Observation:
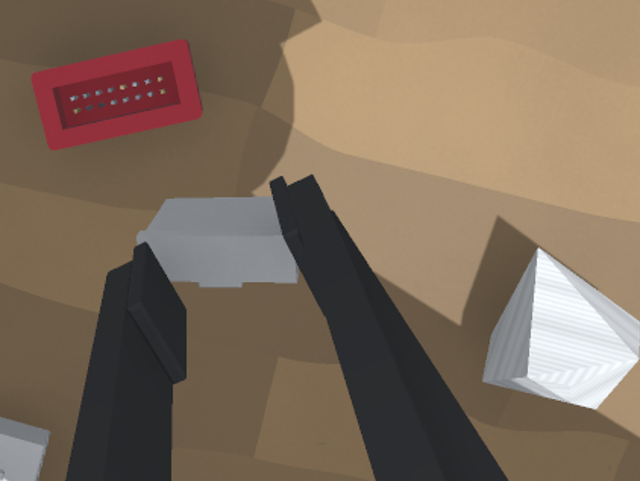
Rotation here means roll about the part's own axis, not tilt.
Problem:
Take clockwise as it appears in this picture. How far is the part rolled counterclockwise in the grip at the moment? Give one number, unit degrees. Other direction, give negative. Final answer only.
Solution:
-21
